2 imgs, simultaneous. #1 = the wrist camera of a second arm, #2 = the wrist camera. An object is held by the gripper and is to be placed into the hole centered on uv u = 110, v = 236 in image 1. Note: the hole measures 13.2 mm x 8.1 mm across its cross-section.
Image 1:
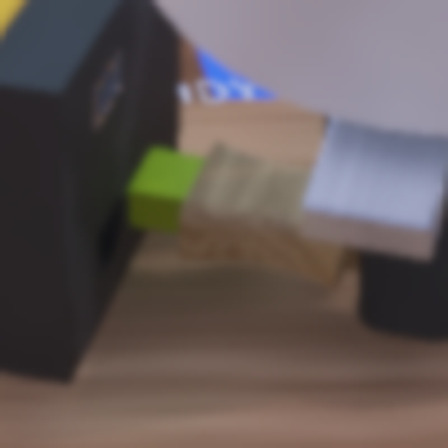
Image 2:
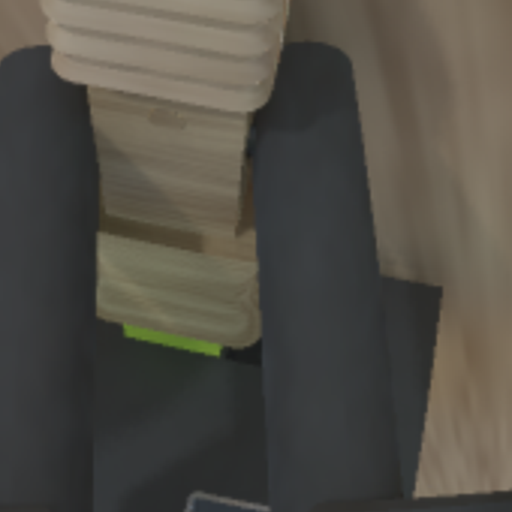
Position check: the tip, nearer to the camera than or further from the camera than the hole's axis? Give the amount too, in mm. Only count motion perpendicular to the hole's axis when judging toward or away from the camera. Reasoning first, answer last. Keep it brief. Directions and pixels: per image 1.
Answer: Image 1: tip at (139, 189), hole at (110, 236)
Image 2: tip at (179, 321), hole at (277, 341)
Let g be the gap along the axis, d the offset away from image 1's camera, and s the offset downward in image 1
s ≈ -7.9 mm
In image 1 it looks 3.5 mm out along the axis: 0.97 g + 0.24 d = 3.5
In image 2 it looks -13.6 mm across the axis (right is positive): -0.82 d + 0.57 s = -13.6
Solving: g = 0.9 mm, d = 11.1 mm
So: Further, 11.1 mm

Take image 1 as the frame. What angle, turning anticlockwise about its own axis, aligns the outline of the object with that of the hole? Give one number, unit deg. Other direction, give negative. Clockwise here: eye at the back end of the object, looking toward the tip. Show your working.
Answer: Across its tip, its midline runs from (139, 209) to (139, 169)
Matched to the hole, that would run from (139, 209) to (139, 169)
So it's rolled about 0°
So: 0

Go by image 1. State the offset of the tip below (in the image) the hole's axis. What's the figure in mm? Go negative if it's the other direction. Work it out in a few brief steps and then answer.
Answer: Tip at (139, 189), hole at (110, 236)
Gap along the axis ≈ 0.8 mm
Pushed straight in, it lands at (134, 188)
Its miss has a component of 50.7 px toward the top of the picture
Scale that way ≈ 6.41 px/mm
Offset = 50.7 / 6.41 = 7.9 mm
So: -7.9

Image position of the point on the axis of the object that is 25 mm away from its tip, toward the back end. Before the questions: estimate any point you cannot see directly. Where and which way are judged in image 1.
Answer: (293, 216)

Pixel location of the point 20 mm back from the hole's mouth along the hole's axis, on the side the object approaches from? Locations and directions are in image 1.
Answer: (237, 256)

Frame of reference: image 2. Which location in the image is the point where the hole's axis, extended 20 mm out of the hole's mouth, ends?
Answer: (289, 282)

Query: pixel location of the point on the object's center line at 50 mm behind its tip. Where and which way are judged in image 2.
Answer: (176, 112)

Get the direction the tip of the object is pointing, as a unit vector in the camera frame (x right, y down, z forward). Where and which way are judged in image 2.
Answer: [0.00, 0.50, 0.86]

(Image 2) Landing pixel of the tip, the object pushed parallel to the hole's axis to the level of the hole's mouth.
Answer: (179, 323)
